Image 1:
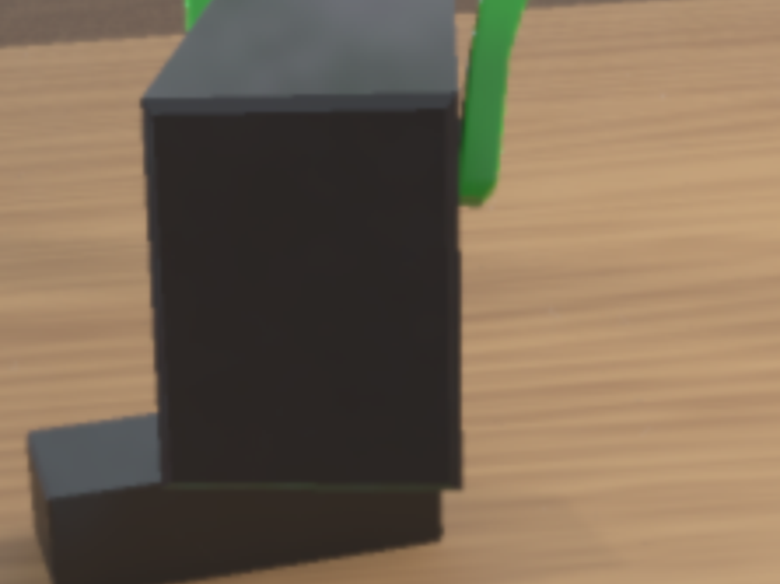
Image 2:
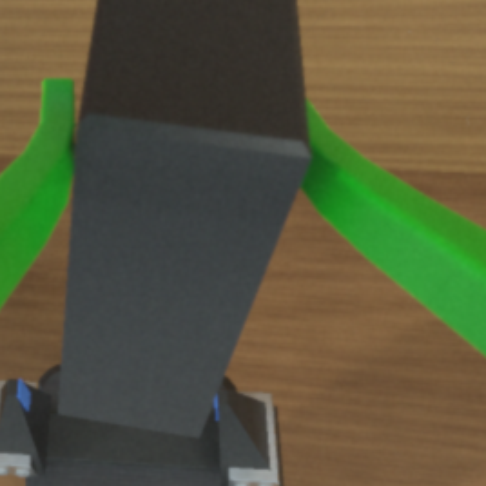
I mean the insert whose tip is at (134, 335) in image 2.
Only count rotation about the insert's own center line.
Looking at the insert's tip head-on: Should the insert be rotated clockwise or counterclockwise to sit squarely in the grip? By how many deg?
7 degrees clockwise
